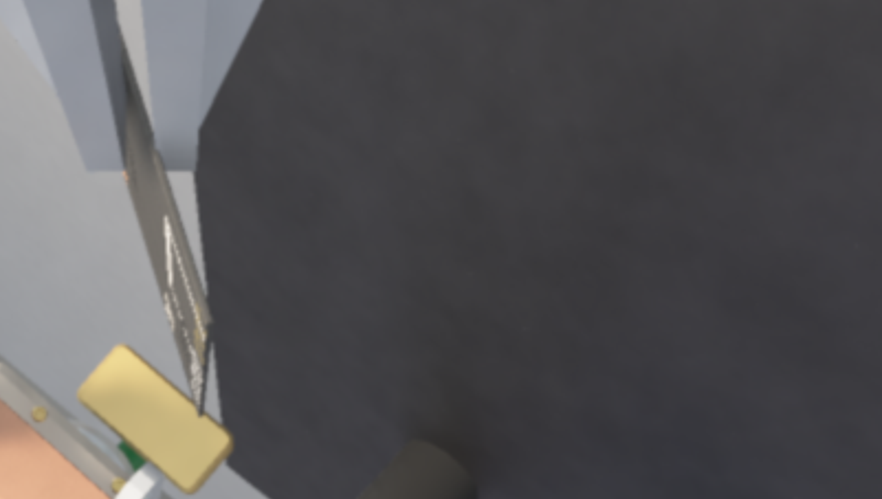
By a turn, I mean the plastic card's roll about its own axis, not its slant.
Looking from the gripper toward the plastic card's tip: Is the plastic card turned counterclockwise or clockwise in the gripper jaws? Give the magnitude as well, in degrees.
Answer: counterclockwise, 16.6°
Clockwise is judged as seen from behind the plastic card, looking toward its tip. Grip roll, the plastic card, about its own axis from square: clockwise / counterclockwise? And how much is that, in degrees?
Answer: counterclockwise, 16.6°
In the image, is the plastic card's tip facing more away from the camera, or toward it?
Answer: away
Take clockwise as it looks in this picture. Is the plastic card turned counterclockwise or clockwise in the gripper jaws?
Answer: counterclockwise
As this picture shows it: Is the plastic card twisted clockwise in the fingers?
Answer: no
